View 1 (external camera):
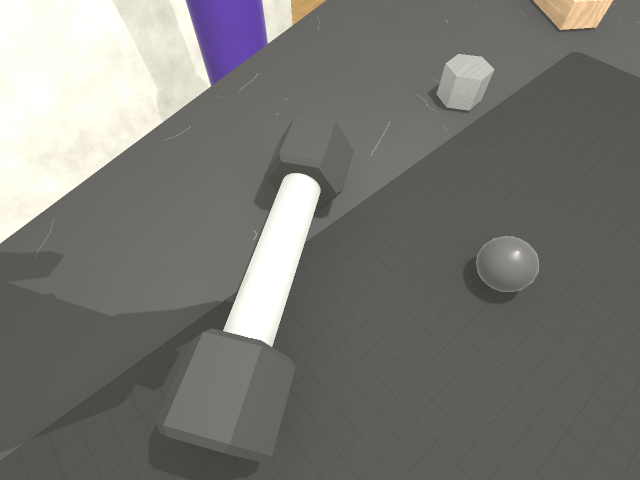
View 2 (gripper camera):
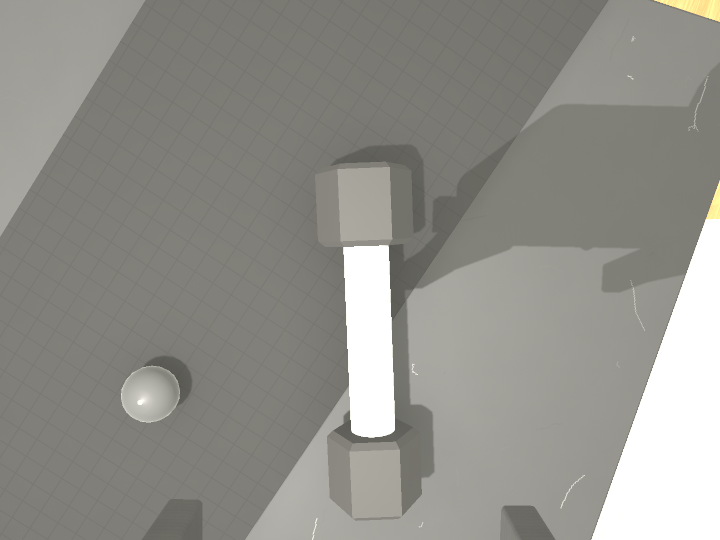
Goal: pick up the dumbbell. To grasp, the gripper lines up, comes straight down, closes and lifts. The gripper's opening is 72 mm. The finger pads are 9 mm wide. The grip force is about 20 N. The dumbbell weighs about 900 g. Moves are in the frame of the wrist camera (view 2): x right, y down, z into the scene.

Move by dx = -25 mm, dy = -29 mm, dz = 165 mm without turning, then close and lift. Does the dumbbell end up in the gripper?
No

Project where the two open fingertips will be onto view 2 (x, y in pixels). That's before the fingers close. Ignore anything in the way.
[244, 328] and [376, 331]

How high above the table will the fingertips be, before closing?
17 mm

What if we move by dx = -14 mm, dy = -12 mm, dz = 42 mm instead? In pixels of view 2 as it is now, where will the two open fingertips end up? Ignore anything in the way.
[196, 422] and [421, 427]

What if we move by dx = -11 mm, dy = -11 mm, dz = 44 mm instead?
[207, 426] and [430, 430]

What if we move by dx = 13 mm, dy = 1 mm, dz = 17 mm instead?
[268, 497] and [530, 502]

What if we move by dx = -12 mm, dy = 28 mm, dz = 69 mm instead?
[225, 511] and [420, 514]

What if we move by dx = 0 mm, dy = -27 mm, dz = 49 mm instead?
[245, 373] and [462, 377]
